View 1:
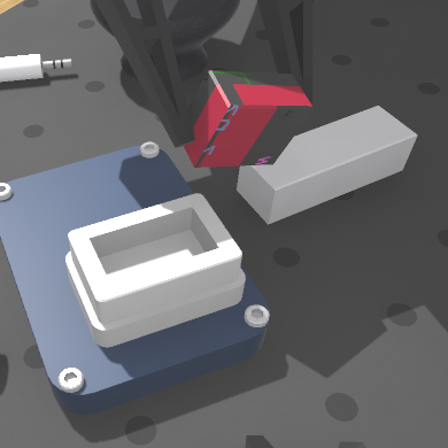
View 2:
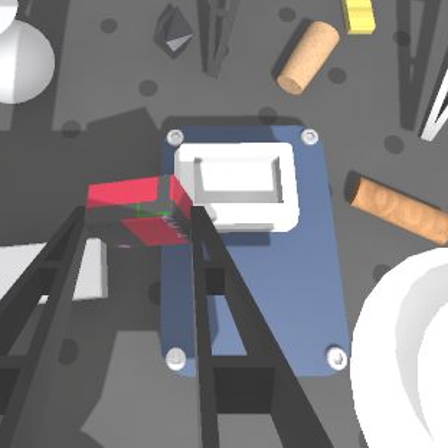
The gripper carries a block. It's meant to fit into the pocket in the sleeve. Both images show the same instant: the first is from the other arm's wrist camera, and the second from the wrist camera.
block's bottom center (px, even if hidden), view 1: (224, 150)
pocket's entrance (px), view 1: (153, 243)
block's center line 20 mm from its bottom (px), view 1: (259, 93)
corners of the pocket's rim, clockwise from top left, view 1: (89, 238), (192, 206), (219, 247), (110, 282)
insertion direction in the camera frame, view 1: [0.06, 0.59, 0.81]
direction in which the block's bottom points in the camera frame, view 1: [-0.30, 0.49, 0.82]
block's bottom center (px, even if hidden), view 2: (153, 226)
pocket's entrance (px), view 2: (237, 179)
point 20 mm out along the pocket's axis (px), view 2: (244, 163)
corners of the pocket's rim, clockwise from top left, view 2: (193, 156), (279, 155), (283, 203), (194, 203)
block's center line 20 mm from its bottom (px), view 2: (129, 201)
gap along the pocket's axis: 8.9 mm
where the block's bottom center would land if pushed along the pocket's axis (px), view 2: (154, 230)
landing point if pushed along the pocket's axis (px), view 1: (221, 174)
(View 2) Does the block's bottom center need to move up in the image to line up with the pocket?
yes
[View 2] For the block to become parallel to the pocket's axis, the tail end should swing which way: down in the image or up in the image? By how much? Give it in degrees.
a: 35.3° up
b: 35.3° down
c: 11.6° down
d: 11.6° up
c
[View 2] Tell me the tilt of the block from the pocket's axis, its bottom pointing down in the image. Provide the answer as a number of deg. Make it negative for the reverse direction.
11.6
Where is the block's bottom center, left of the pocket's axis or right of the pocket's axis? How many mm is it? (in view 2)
left, 29.5 mm
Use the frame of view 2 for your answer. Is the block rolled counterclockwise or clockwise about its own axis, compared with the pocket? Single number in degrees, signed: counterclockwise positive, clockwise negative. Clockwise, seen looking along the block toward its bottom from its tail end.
0.0
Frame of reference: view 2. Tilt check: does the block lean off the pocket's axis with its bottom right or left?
right
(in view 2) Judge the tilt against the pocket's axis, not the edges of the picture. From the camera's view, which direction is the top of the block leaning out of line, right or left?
Left
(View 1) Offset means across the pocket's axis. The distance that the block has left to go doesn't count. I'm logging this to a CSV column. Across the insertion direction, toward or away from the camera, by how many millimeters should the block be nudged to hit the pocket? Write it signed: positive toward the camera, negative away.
29.2
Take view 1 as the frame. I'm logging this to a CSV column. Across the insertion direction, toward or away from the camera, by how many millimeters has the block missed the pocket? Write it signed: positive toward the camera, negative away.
-29.2
